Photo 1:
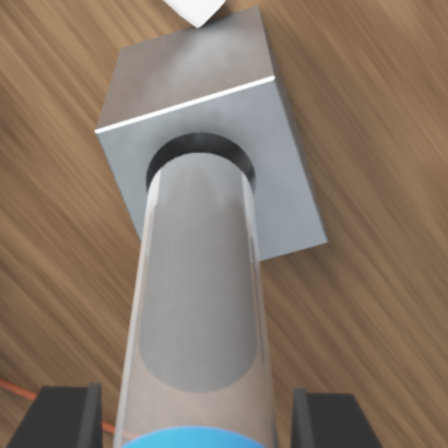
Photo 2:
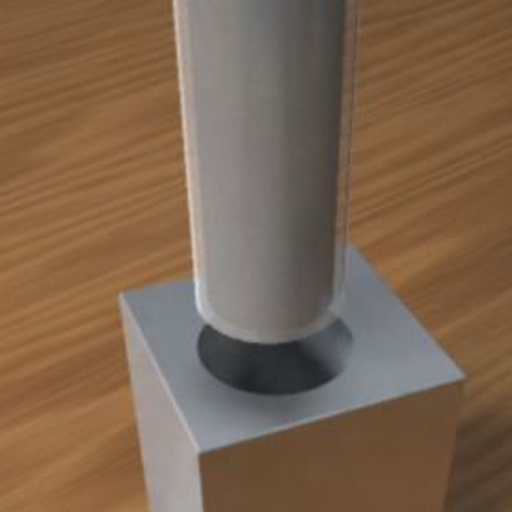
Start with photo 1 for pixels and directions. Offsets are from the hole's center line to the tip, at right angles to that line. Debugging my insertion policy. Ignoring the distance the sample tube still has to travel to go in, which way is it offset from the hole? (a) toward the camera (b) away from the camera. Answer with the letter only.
a

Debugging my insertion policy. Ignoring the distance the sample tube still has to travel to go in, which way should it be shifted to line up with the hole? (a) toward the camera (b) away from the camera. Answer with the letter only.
b
